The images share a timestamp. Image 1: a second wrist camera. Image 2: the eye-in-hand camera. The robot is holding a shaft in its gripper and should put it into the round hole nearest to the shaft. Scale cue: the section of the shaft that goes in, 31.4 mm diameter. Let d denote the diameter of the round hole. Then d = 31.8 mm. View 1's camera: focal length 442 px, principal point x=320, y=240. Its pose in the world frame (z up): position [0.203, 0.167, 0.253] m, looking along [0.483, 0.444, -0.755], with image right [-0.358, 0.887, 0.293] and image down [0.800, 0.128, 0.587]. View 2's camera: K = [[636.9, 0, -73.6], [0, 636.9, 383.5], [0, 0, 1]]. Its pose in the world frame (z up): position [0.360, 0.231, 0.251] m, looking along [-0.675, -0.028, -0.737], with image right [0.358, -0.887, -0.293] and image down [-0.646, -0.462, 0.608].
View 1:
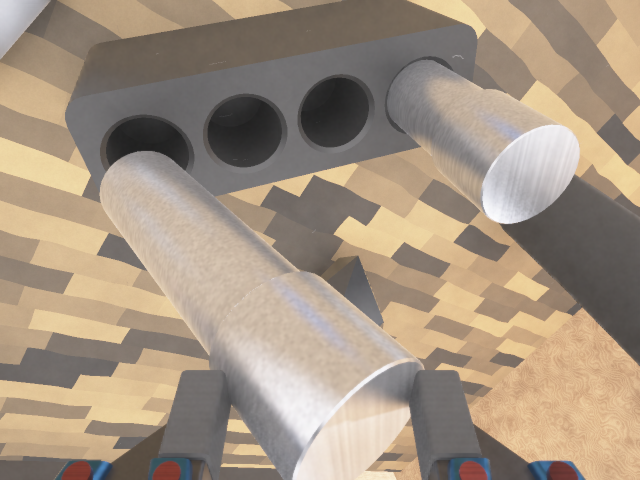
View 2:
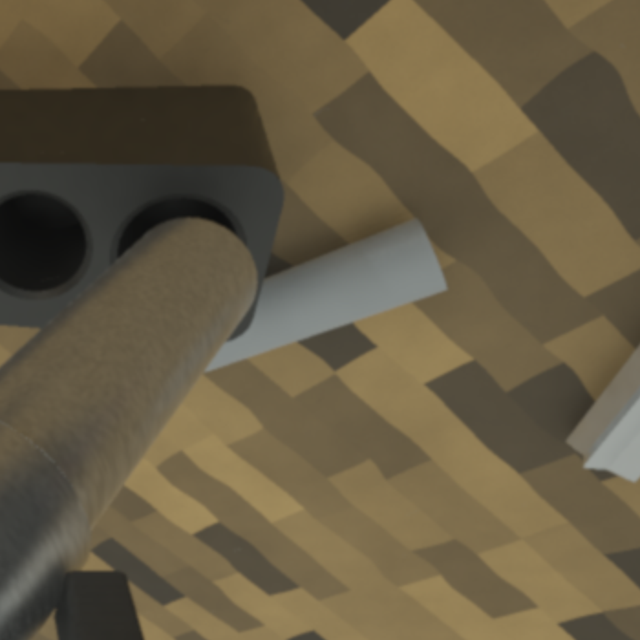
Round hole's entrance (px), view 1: x=148, y=157
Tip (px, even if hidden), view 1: x=142, y=188
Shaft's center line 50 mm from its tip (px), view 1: x=201, y=252
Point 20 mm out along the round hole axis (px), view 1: x=148, y=181
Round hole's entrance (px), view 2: x=175, y=255
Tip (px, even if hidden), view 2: x=192, y=275
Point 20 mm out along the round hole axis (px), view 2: x=175, y=291
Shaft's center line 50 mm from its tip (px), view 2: x=103, y=374
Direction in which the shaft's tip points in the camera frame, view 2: [0.62, -0.51, 0.60]
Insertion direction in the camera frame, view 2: [0.29, -0.61, 0.74]
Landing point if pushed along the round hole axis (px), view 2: x=191, y=243
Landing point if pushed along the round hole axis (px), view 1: x=142, y=167
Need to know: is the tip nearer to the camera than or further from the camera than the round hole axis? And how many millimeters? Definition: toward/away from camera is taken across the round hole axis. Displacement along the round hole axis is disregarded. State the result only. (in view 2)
Nearer, 3.1 mm
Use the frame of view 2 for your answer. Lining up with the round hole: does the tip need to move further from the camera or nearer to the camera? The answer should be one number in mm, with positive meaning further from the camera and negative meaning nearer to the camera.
+3.1
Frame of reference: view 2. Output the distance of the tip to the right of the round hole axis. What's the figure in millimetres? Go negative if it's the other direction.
+4.2
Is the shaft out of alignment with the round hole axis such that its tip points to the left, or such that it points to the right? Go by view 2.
Right
